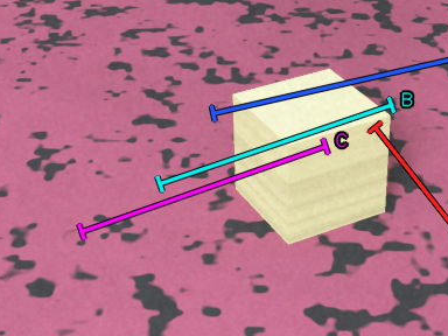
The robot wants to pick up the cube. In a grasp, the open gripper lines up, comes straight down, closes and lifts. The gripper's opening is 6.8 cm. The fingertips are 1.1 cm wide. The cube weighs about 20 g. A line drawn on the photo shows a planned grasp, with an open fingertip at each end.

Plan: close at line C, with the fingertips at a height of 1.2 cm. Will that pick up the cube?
No
